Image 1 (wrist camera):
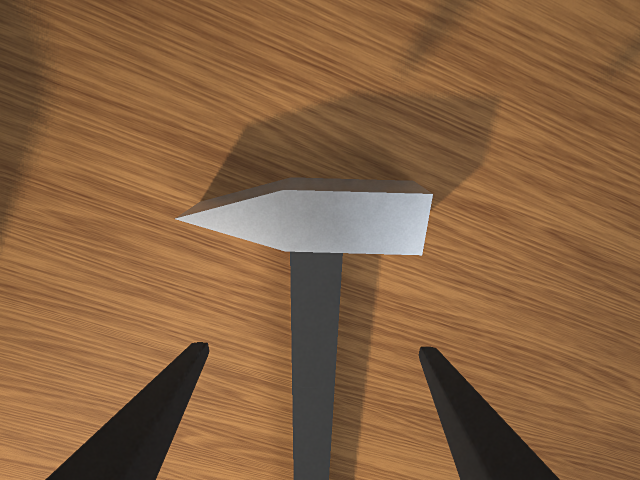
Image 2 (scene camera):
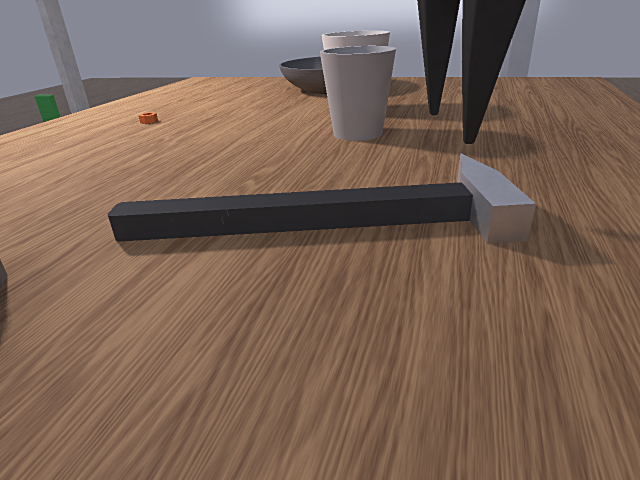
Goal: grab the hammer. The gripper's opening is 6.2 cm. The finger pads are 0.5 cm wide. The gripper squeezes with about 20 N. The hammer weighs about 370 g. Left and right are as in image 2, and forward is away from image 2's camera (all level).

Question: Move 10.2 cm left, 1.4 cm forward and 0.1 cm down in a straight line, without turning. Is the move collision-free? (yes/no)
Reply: yes
